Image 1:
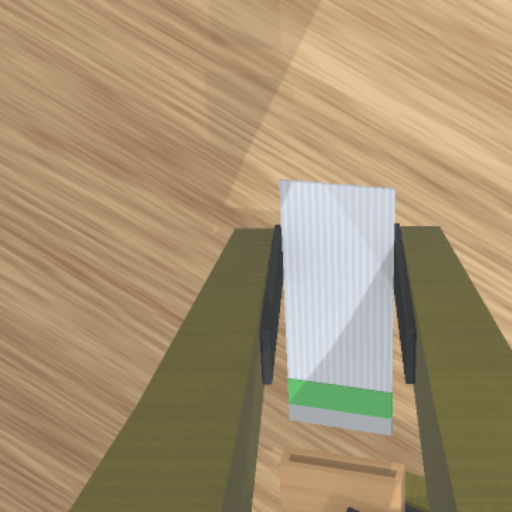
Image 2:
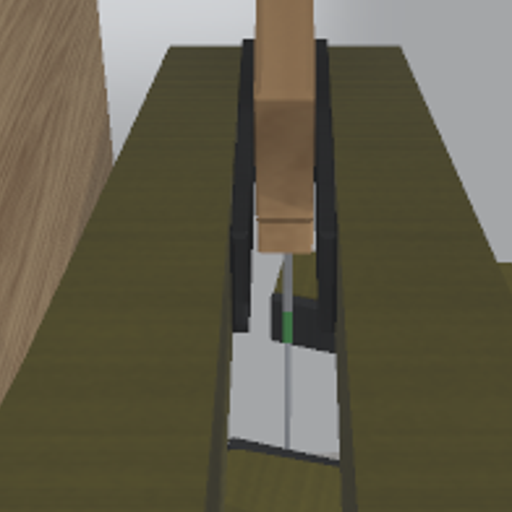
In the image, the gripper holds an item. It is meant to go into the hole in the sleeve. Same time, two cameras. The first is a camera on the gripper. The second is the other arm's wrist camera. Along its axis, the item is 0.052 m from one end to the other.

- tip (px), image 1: (340, 426)
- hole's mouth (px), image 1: (341, 464)
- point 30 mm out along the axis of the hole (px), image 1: (338, 339)
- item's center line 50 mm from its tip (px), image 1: (336, 195)
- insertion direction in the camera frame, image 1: [0.04, 0.92, 0.39]
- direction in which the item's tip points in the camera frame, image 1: [0.03, 0.92, 0.39]
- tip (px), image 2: (288, 212)
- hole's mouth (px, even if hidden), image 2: (285, 155)
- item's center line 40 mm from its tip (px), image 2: (287, 405)
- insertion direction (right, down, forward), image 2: [0.00, -0.74, -0.67]
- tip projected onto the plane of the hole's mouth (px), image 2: (288, 155)
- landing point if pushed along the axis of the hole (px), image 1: (341, 465)
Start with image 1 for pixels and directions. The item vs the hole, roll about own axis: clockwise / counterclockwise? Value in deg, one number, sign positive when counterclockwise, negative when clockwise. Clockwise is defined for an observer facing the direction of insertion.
0
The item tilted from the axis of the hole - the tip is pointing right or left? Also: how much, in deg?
left, 1 deg
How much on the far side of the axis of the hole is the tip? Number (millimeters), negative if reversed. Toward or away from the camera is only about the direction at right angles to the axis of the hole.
-0.3
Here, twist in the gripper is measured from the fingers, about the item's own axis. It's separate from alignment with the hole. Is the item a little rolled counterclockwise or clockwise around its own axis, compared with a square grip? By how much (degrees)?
clockwise, 13 deg
